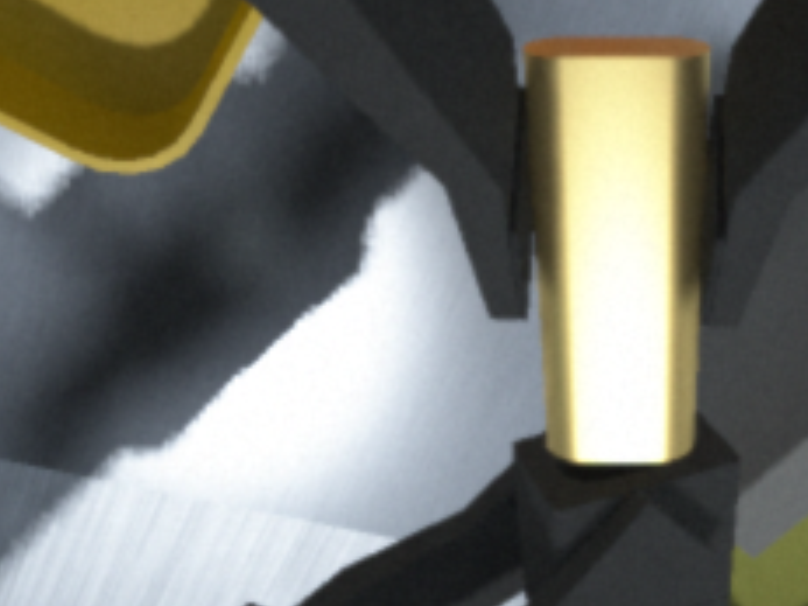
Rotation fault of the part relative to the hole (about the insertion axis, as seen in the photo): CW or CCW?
CW
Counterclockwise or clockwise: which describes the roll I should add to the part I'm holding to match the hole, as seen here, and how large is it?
Counterclockwise, 24.5°.
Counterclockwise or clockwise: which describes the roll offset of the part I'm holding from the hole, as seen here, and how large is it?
Clockwise, 24.5°.
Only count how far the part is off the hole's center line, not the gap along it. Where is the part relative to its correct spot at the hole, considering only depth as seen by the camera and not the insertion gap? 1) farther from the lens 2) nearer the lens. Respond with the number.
2
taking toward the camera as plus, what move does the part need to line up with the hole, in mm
-8.6 mm
